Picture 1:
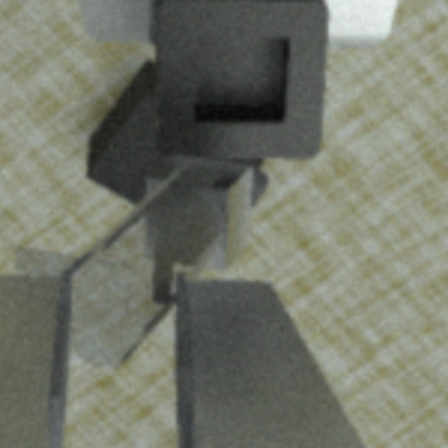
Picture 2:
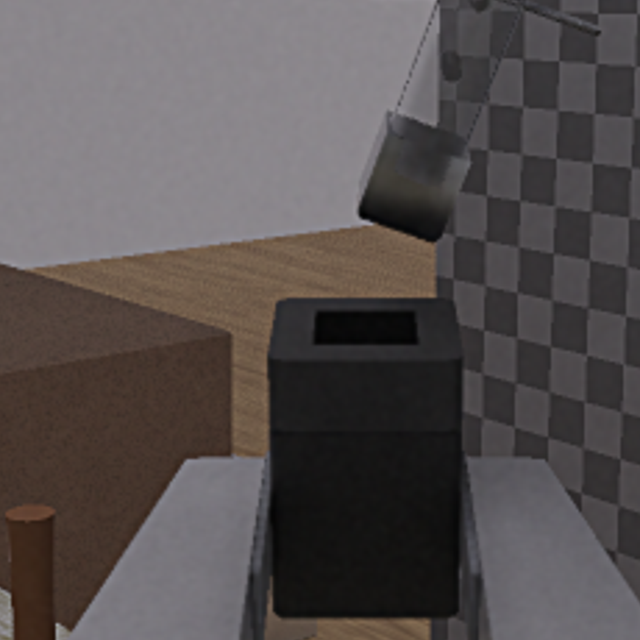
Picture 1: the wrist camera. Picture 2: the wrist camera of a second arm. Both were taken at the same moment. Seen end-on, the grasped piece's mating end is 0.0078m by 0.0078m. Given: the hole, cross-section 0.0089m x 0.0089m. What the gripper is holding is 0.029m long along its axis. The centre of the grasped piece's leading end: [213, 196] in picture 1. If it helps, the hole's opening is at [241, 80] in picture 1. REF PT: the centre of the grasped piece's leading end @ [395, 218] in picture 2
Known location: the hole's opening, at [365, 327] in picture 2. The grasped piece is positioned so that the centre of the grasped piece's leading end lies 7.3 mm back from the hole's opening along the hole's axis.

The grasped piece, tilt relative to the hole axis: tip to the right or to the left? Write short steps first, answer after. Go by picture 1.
Tip at [213, 196]
20 mm back along its center line: [141, 269]
If it were straight, that would be at [222, 292]
The difference has a component of 77.8 px to the left
At about 11.96 px/mm, that's 77.8 / 11.96 = 6.5 mm
Its tail end leans asin(6.5 / 20) = 19° that way, so its tip points to the right
Answer: right
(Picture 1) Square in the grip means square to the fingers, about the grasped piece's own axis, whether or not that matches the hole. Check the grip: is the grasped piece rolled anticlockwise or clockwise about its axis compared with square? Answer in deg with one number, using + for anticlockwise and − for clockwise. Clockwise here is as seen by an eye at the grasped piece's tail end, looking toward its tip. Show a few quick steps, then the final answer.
Across its tip, its midline runs from [177, 191] to [248, 202]
Square in the fingers, that would run from [177, 192] to [248, 201]
So it's rolled about 1° clockwise
Answer: -1
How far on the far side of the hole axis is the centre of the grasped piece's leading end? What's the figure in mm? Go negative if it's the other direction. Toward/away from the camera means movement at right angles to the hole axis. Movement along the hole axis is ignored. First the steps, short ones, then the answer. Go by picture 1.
Picture 1: tip at [213, 196], hole at [241, 80]
Picture 2: tip at [395, 218], hole at [365, 327]
Let g be the gap along the axis, d the offset away from picture 1's camera, and s the offset to the right in picture 1
s ≈ -4.2 mm
In picture 1 it looks 10.4 mm out along the axis: 0.34 g + 0.94 d + 0.04 s = 10.4
In picture 2 it looks 9.9 mm out along the axis: 0.95 g + 0.32 d - 0.05 s = 9.9
Solving: g = 7.3 mm, d = 8.6 mm
Answer: 8.6
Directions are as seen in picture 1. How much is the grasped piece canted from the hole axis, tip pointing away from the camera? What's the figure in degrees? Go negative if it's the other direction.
7
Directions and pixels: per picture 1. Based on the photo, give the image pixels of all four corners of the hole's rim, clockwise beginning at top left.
[197, 35], [290, 37], [285, 124], [194, 122]
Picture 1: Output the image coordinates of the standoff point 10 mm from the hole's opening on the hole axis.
[248, 117]
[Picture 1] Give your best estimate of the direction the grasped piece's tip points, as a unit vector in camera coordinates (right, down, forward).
[0.35, -0.26, 0.90]
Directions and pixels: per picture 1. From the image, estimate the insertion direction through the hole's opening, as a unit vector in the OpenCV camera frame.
[0.01, -0.35, 0.94]
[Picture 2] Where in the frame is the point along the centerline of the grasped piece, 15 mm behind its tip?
[455, 65]
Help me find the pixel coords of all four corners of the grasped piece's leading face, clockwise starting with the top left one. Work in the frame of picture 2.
[359, 193], [430, 218], [433, 243], [358, 218]
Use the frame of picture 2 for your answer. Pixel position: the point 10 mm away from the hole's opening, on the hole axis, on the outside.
[365, 215]
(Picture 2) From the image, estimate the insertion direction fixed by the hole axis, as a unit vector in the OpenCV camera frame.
[0.00, 0.96, 0.29]
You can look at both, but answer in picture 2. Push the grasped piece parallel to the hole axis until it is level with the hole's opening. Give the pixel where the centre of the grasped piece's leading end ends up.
[395, 294]
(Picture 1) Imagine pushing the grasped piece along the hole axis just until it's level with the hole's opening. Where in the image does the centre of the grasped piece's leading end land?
[210, 167]
